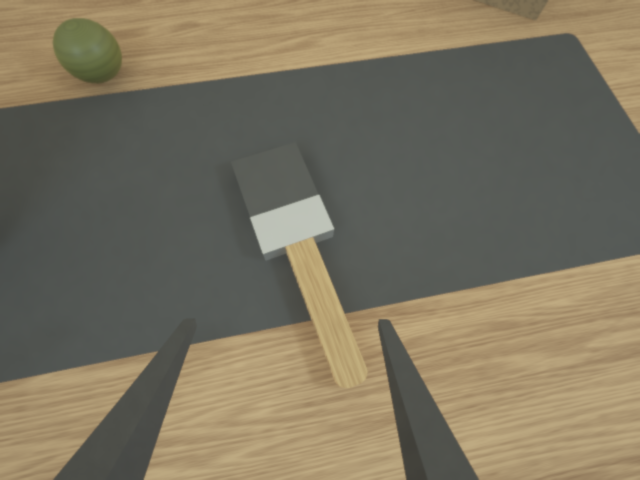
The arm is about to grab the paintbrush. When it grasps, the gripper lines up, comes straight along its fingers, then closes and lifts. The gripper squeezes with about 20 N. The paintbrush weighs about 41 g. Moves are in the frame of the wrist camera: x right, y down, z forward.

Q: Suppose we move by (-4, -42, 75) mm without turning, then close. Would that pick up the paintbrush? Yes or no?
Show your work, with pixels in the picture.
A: Open fingertips: (231, 227) and (352, 228)
Their height above the table: 14 mm
Way in: clear.
The fingers overlap it by 2 mm from their tips.
They meet a corner or a slope.
That's too steep for friction to hold.
Answer: No
